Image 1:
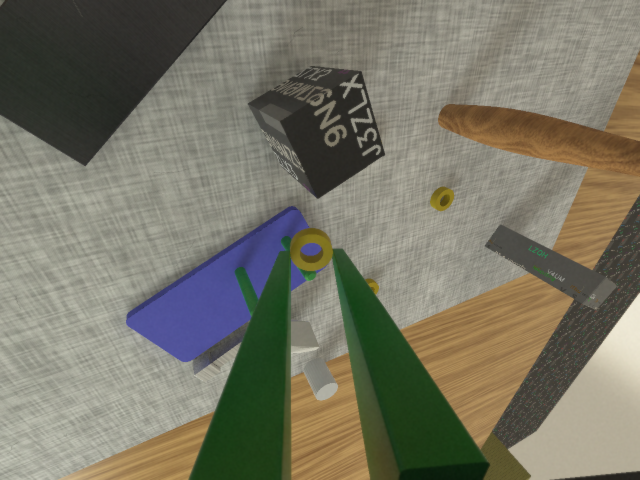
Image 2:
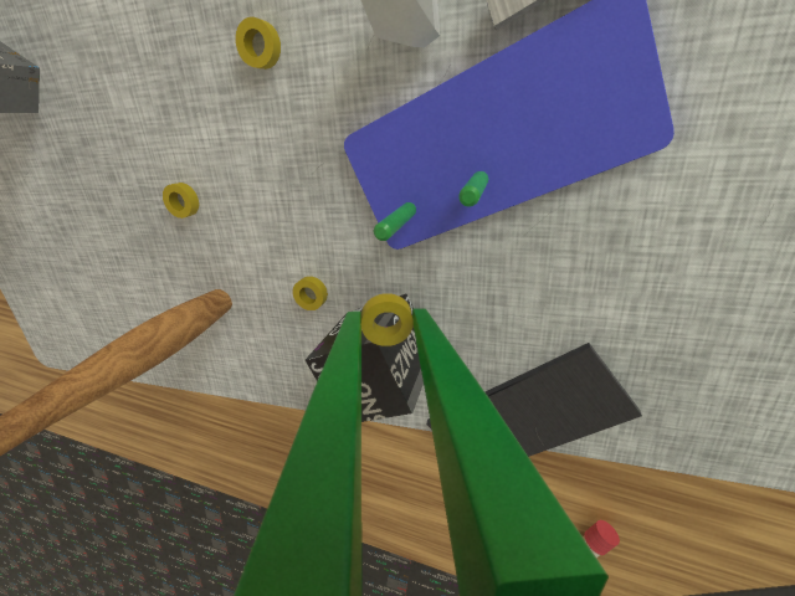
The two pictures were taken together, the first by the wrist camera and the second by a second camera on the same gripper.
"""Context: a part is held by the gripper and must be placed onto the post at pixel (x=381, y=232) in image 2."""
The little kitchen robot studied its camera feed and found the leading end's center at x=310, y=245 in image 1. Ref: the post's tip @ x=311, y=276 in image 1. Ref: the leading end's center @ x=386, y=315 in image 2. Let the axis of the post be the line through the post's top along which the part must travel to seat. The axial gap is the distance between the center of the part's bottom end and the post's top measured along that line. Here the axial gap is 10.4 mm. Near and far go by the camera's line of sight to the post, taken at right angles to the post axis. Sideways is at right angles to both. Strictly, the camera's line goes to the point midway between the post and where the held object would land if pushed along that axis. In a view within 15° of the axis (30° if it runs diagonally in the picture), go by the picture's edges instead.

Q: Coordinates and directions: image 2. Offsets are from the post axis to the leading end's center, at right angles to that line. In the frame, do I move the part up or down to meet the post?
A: up

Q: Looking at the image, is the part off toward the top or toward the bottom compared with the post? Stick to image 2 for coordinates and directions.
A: It's off toward the bottom of the image.

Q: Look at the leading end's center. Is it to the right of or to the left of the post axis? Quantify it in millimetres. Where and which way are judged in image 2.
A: Right, 4.8 mm

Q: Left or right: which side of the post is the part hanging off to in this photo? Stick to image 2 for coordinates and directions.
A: right
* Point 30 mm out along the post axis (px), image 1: x=341, y=318
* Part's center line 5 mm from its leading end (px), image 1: x=311, y=252
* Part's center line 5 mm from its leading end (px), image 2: x=387, y=323
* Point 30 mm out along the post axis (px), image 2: x=345, y=262
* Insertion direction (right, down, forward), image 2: [0.28, -0.41, 0.87]
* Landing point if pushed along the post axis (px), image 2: x=395, y=302
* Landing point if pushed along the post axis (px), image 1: x=301, y=234

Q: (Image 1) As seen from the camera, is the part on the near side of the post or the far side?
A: near

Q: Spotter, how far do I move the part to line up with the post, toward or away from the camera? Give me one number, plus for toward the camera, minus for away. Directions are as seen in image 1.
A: -24.2 mm
